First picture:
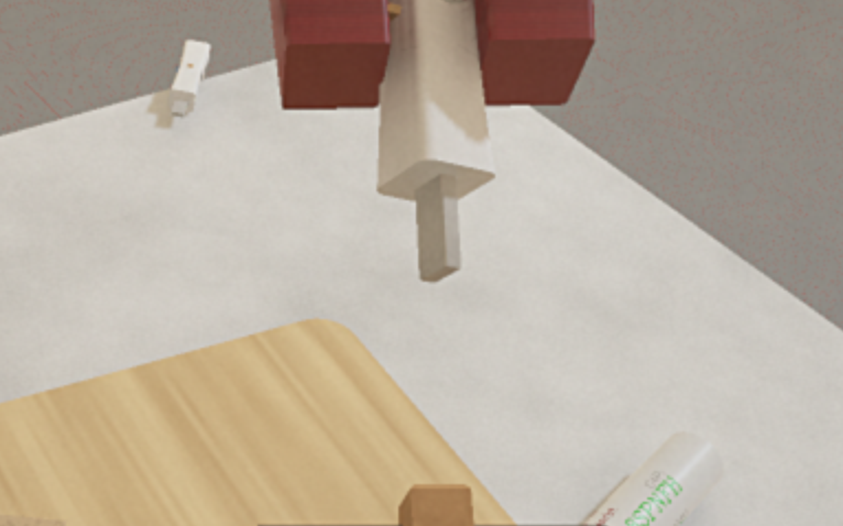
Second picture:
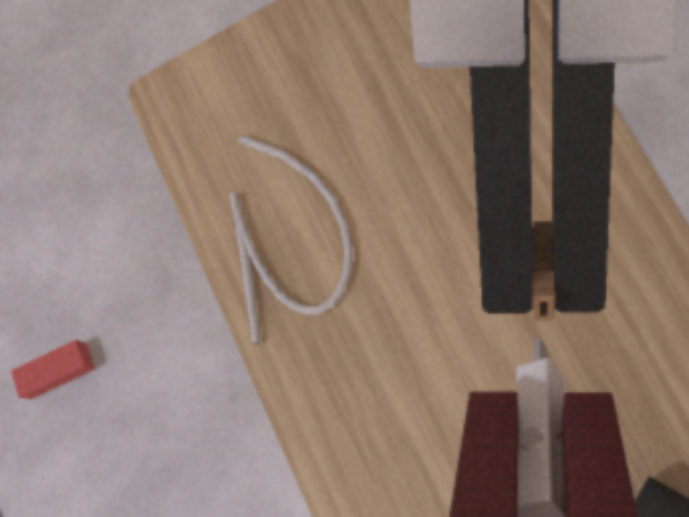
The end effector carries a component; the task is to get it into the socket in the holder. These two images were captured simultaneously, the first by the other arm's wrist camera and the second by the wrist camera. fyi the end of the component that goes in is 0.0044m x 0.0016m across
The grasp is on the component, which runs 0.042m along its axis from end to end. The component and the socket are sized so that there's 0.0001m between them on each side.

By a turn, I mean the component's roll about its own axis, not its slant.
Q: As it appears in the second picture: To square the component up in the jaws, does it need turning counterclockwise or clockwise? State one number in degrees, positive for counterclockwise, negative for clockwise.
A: -27
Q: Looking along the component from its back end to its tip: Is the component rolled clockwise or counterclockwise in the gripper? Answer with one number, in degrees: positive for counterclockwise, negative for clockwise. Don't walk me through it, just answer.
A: 27
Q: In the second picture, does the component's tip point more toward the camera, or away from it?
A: Away
